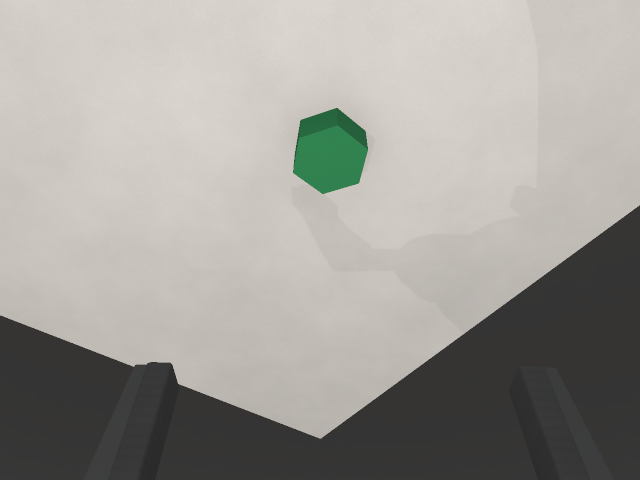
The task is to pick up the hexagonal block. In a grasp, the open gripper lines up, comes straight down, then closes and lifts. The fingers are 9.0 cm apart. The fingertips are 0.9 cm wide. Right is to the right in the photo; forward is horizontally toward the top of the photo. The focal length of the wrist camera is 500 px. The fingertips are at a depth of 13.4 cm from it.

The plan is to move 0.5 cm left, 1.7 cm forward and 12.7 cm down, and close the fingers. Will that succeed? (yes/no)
no

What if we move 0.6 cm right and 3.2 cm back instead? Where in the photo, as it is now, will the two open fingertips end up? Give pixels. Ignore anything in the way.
(214, 438) and (506, 441)

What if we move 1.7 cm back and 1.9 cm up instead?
(171, 476) and (518, 479)

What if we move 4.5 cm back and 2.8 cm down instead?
(216, 384) and (460, 386)

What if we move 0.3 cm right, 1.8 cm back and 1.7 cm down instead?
(208, 363) and (493, 365)
